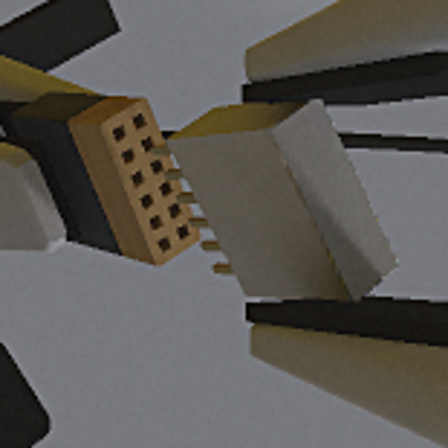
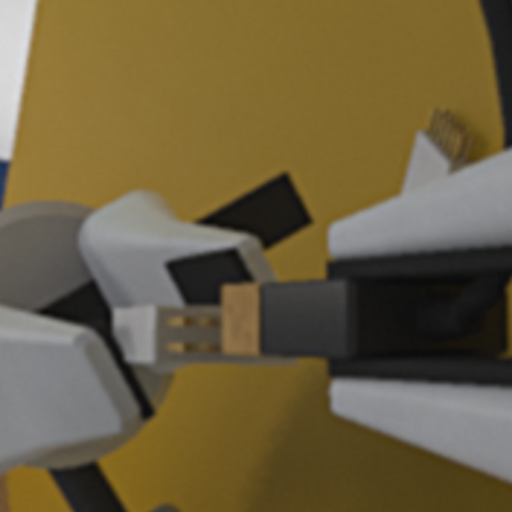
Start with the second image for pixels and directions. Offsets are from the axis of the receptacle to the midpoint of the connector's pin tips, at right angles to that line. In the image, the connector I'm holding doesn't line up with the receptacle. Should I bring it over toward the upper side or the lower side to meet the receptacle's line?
upper
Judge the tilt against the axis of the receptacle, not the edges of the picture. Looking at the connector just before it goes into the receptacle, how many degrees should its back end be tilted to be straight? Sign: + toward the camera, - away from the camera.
+8°
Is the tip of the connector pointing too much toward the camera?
Yes
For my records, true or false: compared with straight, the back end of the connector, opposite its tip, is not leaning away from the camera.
False
